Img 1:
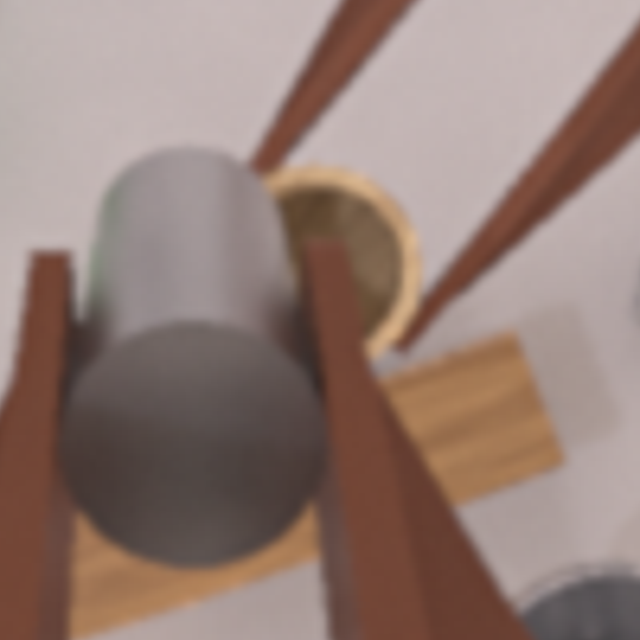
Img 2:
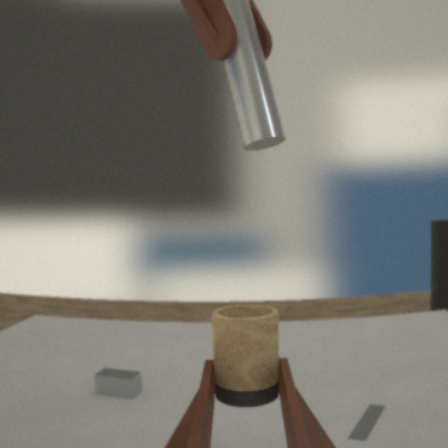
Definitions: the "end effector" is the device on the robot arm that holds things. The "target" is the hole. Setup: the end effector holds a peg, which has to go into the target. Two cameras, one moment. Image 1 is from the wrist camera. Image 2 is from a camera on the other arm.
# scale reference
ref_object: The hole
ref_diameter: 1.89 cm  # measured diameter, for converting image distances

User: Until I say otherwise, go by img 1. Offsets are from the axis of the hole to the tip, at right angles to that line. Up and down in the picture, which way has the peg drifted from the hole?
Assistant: Up

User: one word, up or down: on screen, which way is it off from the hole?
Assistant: up

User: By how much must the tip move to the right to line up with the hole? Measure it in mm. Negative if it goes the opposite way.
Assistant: 8.6

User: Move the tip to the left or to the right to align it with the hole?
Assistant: right

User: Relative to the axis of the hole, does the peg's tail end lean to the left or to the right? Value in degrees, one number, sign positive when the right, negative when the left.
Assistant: 4.4

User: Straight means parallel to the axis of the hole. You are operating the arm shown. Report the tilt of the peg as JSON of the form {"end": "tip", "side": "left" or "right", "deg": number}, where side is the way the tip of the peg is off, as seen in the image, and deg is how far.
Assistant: {"end": "tip", "side": "left", "deg": 4.4}

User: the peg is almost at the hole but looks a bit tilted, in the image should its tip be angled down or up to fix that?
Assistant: its tip should be angled down.

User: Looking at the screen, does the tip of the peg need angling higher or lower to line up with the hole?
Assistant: Lower
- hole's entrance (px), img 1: (312, 270)
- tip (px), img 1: (187, 235)
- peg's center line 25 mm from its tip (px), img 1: (189, 304)
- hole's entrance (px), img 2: (245, 311)
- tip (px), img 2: (264, 143)
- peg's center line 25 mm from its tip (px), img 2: (248, 78)
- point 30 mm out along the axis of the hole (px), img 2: (242, 223)
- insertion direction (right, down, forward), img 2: [0.02, 1.00, -0.09]
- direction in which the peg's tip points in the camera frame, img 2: [0.22, 0.95, -0.20]
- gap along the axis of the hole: 57.2 mm
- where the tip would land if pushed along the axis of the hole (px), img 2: (269, 308)
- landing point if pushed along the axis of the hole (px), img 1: (228, 246)
